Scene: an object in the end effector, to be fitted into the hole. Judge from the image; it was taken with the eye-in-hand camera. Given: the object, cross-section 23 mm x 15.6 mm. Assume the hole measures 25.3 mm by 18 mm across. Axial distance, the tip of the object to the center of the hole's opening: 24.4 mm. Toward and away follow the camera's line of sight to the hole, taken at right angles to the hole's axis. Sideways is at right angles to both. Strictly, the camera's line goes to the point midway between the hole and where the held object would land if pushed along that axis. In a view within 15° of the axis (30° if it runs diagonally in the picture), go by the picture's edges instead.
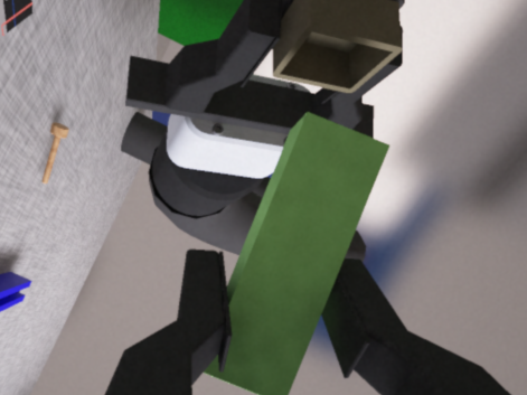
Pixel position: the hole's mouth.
(333, 63)
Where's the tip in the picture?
(336, 137)
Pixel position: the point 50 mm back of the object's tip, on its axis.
(268, 303)
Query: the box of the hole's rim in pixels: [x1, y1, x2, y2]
[279, 32, 393, 89]
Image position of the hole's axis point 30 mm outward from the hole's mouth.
(335, 158)
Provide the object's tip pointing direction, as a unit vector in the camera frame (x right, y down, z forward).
[0.37, -0.93, -0.01]
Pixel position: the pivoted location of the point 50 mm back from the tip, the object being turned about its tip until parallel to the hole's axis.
(341, 319)
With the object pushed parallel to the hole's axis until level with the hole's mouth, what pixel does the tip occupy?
(334, 59)
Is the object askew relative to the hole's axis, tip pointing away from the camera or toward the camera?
toward
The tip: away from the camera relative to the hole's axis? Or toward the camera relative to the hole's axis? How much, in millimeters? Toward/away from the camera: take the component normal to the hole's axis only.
toward, 2 mm
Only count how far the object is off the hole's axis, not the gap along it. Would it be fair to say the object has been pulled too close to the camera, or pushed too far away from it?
pulled
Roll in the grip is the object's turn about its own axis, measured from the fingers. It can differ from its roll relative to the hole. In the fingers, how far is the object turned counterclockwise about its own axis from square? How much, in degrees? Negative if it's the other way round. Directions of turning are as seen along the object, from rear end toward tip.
2
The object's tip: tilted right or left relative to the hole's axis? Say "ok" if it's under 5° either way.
right
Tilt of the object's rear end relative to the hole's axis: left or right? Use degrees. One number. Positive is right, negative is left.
-22
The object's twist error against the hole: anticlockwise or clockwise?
The twist error is anticlockwise.
